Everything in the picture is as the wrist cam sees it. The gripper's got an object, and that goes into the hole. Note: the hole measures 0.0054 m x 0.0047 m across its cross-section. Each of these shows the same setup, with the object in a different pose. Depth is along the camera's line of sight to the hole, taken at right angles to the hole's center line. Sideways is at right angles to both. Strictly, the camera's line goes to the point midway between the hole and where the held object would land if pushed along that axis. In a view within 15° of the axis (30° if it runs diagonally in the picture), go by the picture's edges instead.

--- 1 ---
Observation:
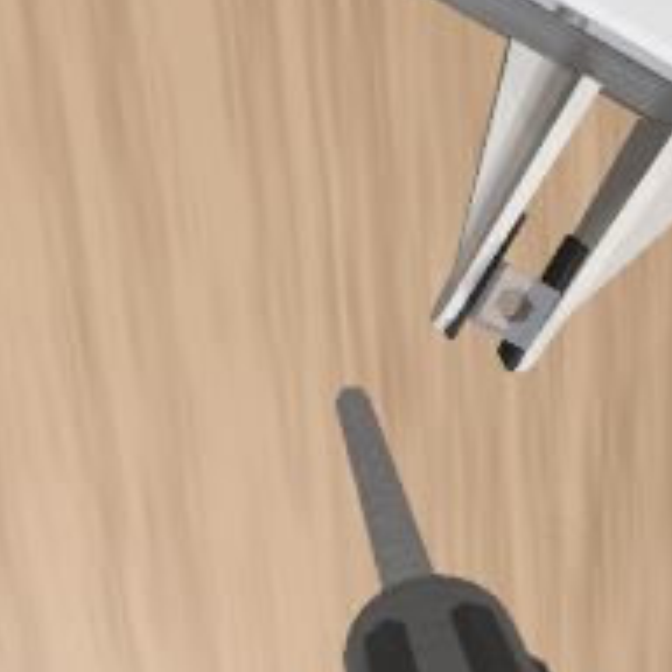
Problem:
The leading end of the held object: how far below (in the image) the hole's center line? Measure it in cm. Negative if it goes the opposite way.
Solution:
1.0

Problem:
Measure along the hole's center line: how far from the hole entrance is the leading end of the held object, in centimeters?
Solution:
Unclear when looking along the axis: roughly 1.7 to 3.9 cm. A look from the side would help.

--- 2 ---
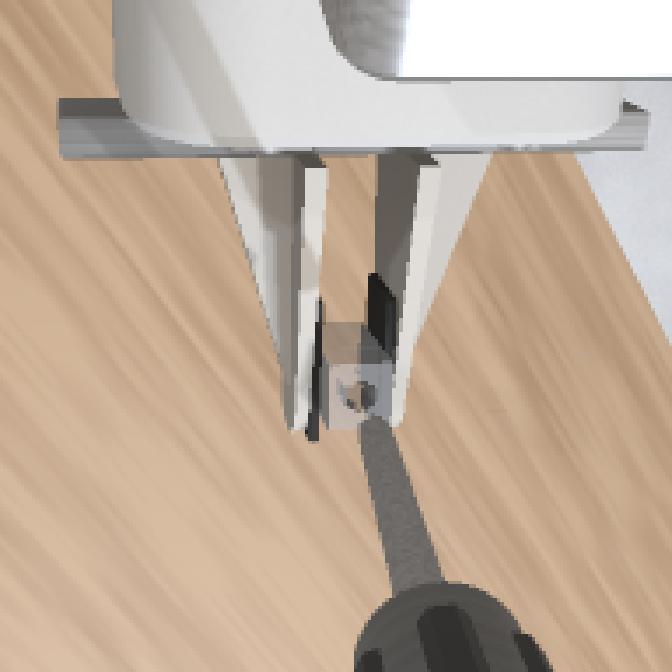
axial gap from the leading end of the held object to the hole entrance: 1.5 cm

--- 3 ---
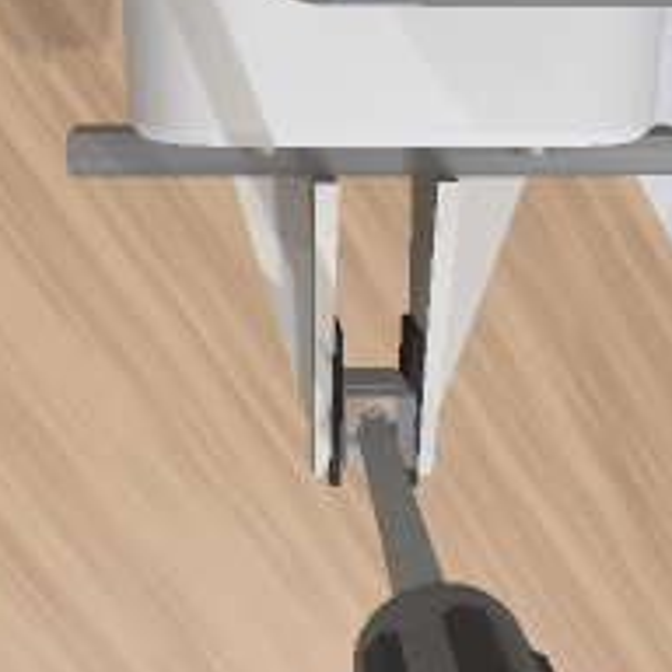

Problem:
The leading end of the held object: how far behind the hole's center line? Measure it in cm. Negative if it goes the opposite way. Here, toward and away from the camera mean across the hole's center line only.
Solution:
-0.1
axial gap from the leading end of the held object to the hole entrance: 0.0 cm

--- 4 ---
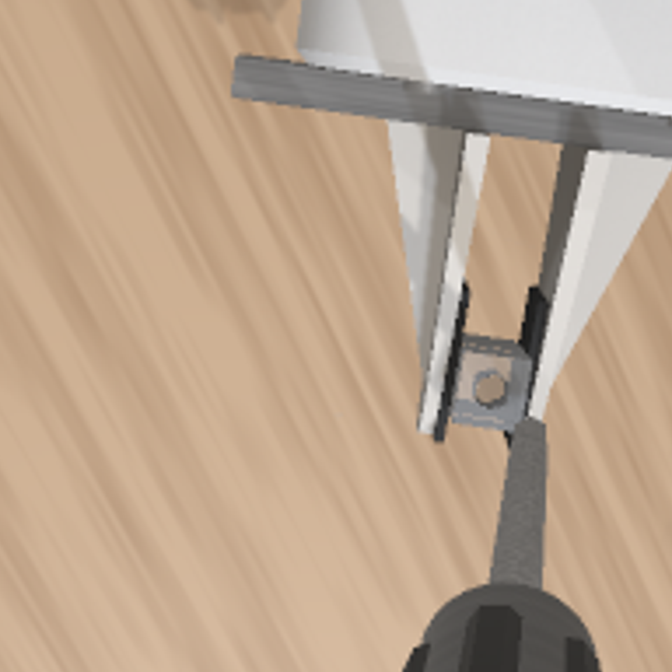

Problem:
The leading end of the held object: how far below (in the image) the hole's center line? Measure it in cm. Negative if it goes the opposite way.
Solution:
0.5

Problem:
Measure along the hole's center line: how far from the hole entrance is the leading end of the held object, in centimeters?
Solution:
Unclear when looking along the axis: roughly 0 to 1.6 cm. A look from the side would help.

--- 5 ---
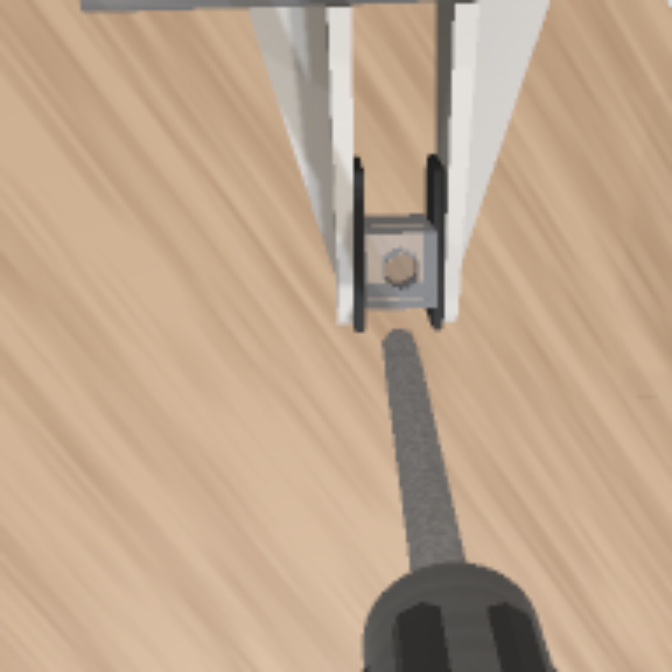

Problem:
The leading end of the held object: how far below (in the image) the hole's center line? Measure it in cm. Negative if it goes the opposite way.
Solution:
0.9

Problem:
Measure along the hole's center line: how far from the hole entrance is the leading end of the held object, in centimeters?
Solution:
Unclear when looking along the axis: roughly 0 to 1.5 cm. A look from the side would help.

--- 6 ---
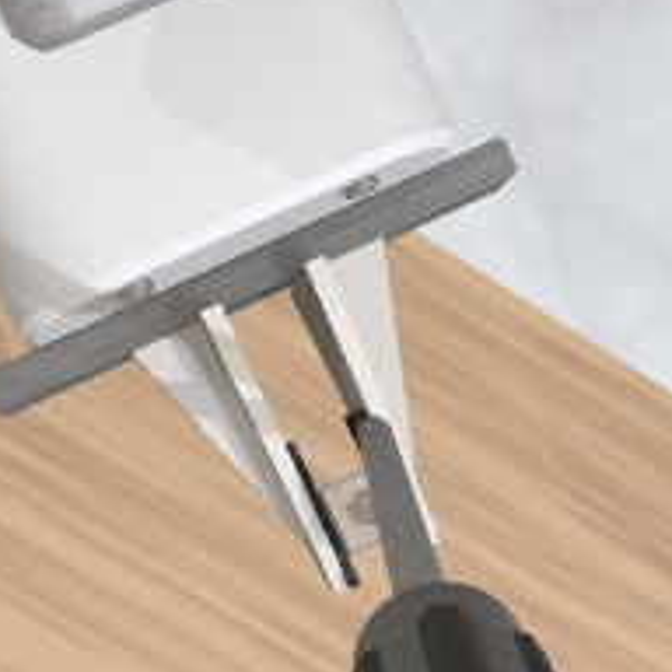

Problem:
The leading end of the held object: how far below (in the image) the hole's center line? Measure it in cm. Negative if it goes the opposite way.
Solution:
-1.1

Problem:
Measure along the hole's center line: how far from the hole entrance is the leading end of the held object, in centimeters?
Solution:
Unclear when looking along the axis: roughly 0 to 1.2 cm. A look from the side would help.

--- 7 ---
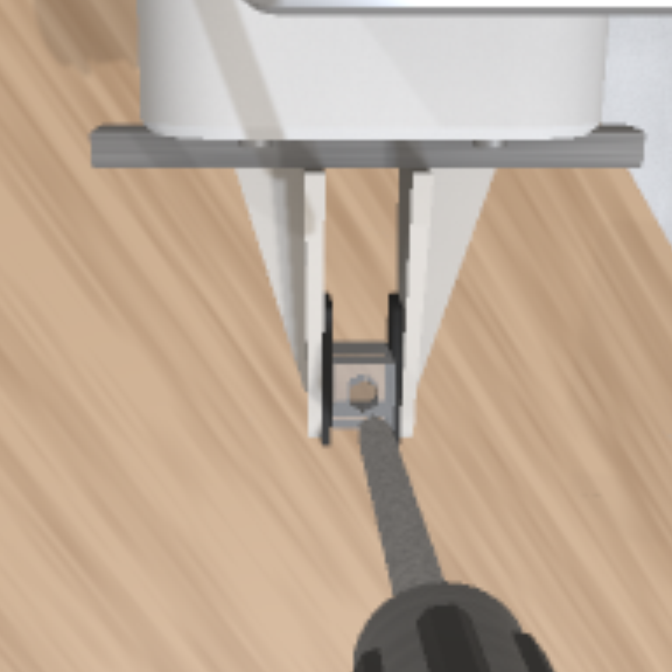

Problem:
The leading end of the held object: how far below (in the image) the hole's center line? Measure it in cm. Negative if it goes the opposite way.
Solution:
0.0

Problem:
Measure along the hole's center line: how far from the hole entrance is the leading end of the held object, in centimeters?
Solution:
Unclear when looking along the axis: roughly 1.5 to 3.6 cm. A look from the side would help.

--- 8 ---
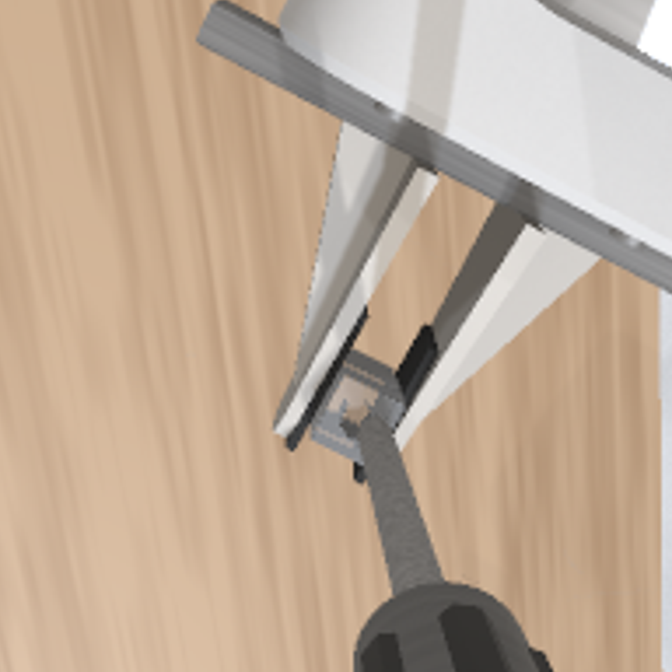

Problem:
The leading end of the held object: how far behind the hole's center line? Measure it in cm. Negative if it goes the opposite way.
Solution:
0.2
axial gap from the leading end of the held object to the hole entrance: 0.0 cm
